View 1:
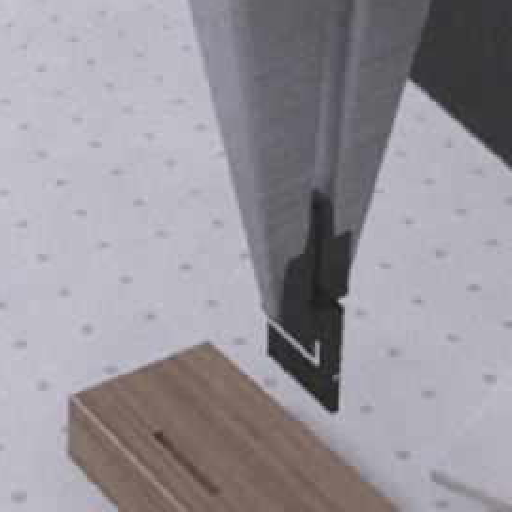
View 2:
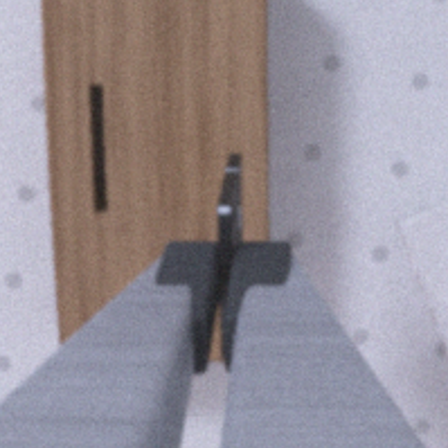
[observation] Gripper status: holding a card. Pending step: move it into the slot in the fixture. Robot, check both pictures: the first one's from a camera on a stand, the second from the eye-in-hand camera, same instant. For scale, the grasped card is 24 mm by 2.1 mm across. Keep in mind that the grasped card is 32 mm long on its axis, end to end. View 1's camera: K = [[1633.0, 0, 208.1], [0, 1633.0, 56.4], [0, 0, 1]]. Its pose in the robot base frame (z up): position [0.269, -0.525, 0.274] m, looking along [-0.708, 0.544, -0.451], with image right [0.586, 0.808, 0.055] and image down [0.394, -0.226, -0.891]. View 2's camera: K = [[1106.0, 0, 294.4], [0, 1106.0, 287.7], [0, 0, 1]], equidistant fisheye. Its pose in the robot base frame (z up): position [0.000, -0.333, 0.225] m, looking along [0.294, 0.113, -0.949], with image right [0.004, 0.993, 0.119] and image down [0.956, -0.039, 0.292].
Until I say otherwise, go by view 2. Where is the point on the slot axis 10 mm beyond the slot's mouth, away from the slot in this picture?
x=95, y=158
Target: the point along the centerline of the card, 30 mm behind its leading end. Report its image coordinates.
x=226, y=279
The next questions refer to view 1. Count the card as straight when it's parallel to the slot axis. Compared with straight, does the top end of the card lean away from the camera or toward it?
toward
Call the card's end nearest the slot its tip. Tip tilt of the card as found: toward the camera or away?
As found, the tip is tilted 7° away from the camera.
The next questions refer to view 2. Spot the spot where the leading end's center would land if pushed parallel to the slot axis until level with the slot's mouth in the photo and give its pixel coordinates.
x=229, y=195
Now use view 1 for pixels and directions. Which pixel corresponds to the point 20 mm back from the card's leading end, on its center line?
x=304, y=318
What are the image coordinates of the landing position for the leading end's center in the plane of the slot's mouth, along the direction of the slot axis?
x=295, y=448
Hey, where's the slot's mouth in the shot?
x=186, y=462
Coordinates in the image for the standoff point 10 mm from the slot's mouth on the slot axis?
x=188, y=428
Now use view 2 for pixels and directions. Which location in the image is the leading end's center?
x=236, y=219
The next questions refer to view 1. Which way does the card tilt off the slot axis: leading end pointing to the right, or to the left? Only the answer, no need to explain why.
Right
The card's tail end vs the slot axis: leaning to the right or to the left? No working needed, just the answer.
Left
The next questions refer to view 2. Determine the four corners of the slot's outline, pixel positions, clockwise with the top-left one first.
x=88, y=84, x=102, y=84, x=108, y=212, x=94, y=213
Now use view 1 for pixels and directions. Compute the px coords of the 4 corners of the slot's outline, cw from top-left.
x=151, y=434, x=160, y=430, x=222, y=491, x=212, y=495
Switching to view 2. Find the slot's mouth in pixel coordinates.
x=98, y=149
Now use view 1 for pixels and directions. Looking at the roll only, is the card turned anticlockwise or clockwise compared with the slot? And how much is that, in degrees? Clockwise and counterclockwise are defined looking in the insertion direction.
0 deg
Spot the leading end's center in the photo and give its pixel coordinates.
x=302, y=382
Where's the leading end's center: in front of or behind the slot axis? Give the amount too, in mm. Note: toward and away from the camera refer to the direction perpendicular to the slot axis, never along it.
Behind, 8.3 mm
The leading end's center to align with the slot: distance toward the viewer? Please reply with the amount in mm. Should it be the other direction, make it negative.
8.3
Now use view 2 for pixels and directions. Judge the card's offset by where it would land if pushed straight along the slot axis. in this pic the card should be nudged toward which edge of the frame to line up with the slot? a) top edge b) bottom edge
a
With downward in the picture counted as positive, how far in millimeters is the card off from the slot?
+9.8 mm
